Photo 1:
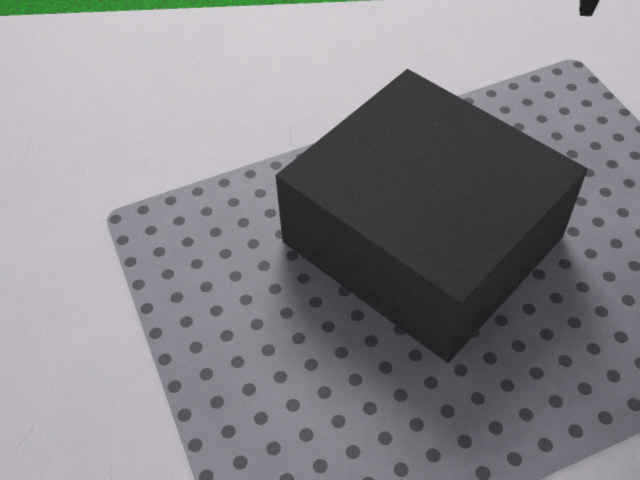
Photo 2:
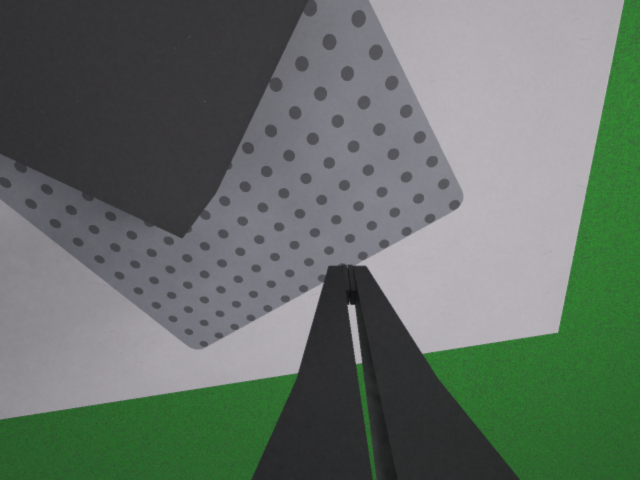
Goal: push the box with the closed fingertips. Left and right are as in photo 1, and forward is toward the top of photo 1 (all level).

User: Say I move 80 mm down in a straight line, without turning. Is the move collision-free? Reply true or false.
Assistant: true
